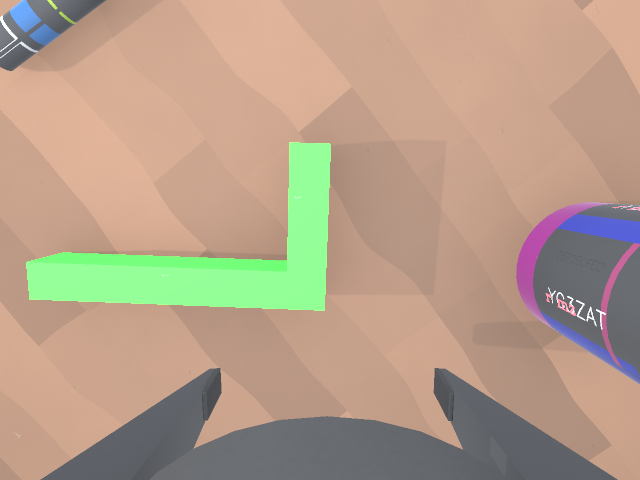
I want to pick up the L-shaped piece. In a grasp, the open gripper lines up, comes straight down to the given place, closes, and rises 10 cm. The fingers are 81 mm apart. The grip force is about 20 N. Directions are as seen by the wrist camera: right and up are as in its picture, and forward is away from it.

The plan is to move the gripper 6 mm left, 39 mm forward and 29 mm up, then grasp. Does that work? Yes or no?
No

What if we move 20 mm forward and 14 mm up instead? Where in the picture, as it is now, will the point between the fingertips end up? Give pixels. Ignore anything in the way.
[326, 330]

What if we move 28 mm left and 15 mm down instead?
[253, 418]

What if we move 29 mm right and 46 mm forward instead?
[382, 345]

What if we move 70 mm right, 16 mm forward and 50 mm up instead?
[490, 248]

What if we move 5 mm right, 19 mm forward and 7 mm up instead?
[338, 348]

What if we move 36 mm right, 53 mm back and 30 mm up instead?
[484, 341]
